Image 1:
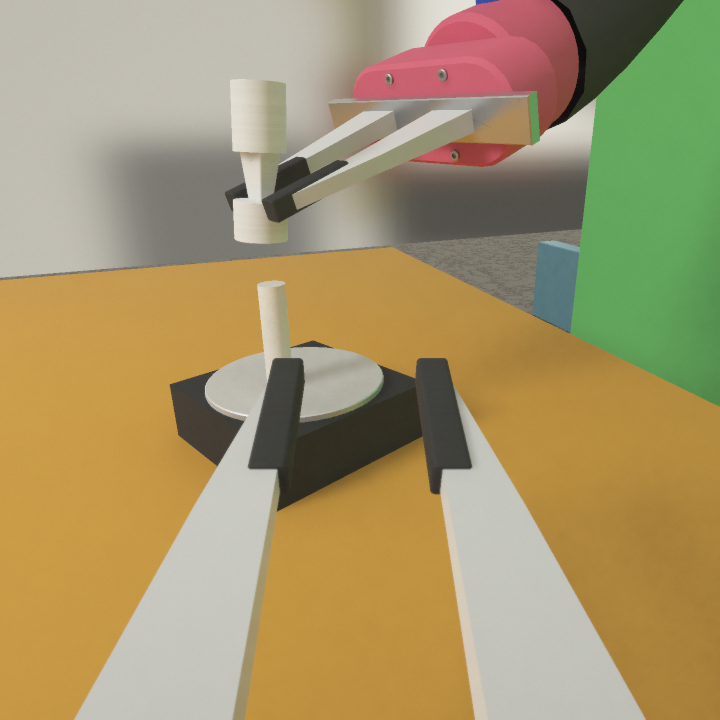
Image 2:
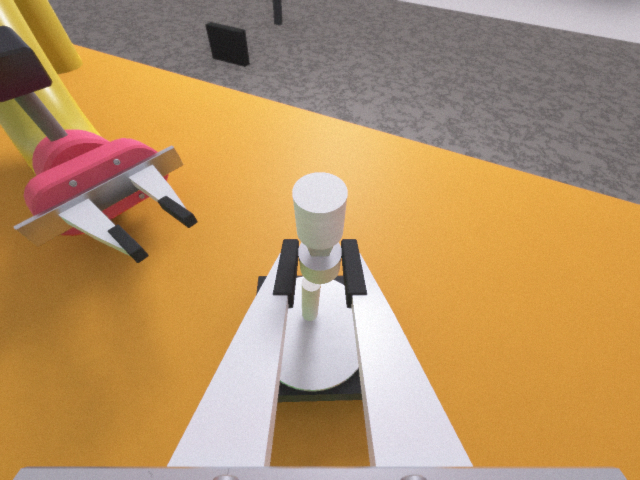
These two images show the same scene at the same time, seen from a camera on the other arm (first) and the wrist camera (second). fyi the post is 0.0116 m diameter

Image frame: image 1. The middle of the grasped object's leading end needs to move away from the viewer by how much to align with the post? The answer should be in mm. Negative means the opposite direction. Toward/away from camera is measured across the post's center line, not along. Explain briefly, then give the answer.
Image 1: lower end at (261, 239), post at (271, 283)
Image 2: lower end at (319, 266), post at (311, 282)
Let g be the gap along the axis, d the offset away from image 1's camera, and s the offset to the right in image 1
s ≈ -2.3 mm
In image 1 it looks 18.2 mm out along the axis: 0.97 g + 0.23 d = 18.2
In image 2 it looks 4.1 mm across the axis (right is positive): 0.88 d - 0.48 s = 4.1
Solving: g = 18.0 mm, d = 3.4 mm
So: -3.4

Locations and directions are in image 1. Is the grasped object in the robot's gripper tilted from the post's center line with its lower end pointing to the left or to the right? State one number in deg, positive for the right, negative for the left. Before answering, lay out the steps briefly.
Lower end at (261, 239)
50 mm back along its center line: (258, 105)
If it were straight, that would be at (248, 105)
The difference has a component of 10.3 px to the right
At about 2.7 px/mm, that's 10.3 / 2.7 = 3.8 mm
Its top leans asin(3.8 / 50) = 4° that way, so its lower end points to the left
So: -4

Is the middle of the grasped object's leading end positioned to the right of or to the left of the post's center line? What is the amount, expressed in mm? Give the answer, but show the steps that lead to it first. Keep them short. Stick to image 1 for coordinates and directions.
Lower end at (261, 239), post at (271, 283)
Gap along the axis ≈ 17.8 mm
Pushed straight on, it lands at (265, 282)
Its miss has a component of 5.5 px to the left
Scale that way ≈ 2.42 px/mm
Offset = 5.5 / 2.42 = 2.3 mm
So: Left, 2.3 mm

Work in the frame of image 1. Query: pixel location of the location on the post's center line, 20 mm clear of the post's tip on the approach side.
(266, 235)

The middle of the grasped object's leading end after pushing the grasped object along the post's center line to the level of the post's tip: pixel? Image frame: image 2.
(318, 282)
